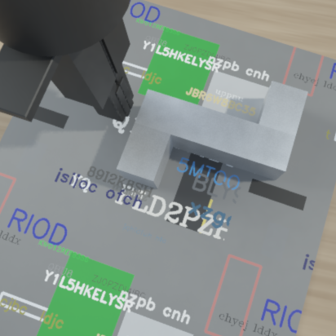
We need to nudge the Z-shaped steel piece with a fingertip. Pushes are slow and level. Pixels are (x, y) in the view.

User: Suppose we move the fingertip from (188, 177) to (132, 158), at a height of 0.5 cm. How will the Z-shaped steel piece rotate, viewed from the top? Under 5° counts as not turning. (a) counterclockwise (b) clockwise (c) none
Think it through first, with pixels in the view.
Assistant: In the view, it goes mostly left.
The center of mass is at (213, 136).
The push's line passes below the center of mass.
Pushing left, below the center of mass, turns it clockwise.
Answer: b
